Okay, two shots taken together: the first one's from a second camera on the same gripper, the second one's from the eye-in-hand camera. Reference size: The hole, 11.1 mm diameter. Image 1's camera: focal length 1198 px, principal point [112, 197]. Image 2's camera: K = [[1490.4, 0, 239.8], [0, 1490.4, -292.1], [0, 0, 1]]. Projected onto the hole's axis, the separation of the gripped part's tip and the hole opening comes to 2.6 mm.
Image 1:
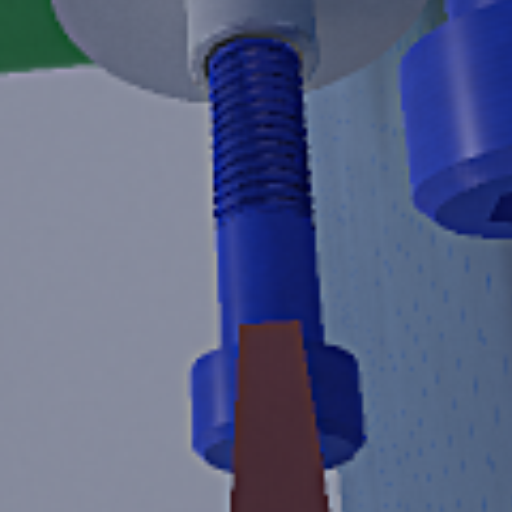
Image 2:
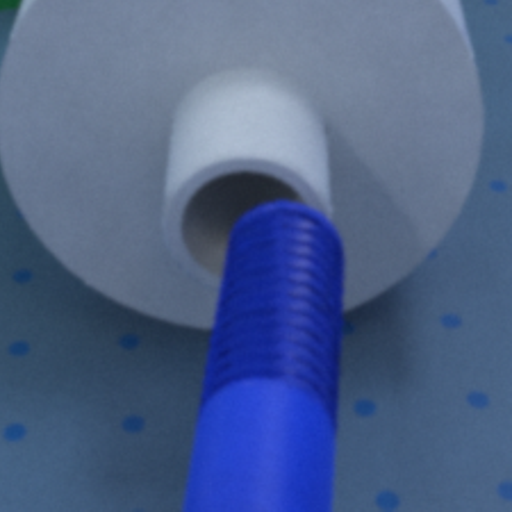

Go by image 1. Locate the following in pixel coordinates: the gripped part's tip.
[254, 63]

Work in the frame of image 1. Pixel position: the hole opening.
[253, 64]

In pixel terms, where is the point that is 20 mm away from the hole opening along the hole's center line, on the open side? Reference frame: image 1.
[264, 216]

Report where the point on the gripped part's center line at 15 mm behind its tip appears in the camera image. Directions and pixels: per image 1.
[262, 184]

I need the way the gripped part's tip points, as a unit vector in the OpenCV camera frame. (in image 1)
[0.01, -0.87, 0.49]

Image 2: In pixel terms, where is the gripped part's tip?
[286, 249]

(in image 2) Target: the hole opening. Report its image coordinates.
[246, 227]

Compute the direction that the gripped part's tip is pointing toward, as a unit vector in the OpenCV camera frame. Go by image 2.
[0.10, -0.29, 0.95]

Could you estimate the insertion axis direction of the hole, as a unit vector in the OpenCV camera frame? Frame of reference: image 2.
[0.02, -0.30, 0.95]

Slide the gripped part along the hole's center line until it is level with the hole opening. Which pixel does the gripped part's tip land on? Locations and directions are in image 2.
[285, 229]

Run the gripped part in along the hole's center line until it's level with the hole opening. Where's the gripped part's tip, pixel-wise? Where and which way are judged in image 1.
[253, 44]

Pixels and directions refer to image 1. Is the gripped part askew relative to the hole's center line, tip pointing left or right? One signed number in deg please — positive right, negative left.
0

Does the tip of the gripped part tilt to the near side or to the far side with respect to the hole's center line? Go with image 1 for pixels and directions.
near side

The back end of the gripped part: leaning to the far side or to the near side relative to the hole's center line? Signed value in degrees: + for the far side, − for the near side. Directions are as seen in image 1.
5

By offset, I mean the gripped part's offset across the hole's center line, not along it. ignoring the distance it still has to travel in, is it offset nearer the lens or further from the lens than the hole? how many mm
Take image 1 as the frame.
nearer the lens, 3.3 mm

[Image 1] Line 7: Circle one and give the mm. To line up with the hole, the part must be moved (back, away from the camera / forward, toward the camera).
Back, away from the camera, 3.3 mm

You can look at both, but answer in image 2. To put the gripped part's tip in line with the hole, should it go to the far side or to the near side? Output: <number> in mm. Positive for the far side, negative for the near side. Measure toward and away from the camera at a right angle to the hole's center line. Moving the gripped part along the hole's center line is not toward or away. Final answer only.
-0.2

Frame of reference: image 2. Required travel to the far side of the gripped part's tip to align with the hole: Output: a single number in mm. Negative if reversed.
-0.2
